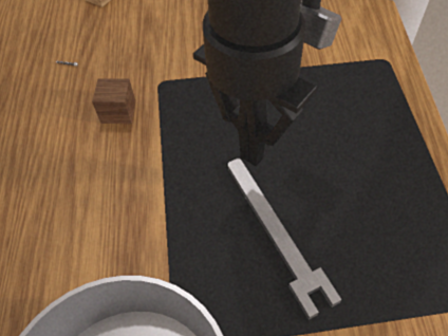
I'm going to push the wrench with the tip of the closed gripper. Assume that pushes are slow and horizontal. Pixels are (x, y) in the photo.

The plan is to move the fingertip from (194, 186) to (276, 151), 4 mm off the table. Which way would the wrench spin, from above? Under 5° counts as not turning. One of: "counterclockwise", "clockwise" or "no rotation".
clockwise
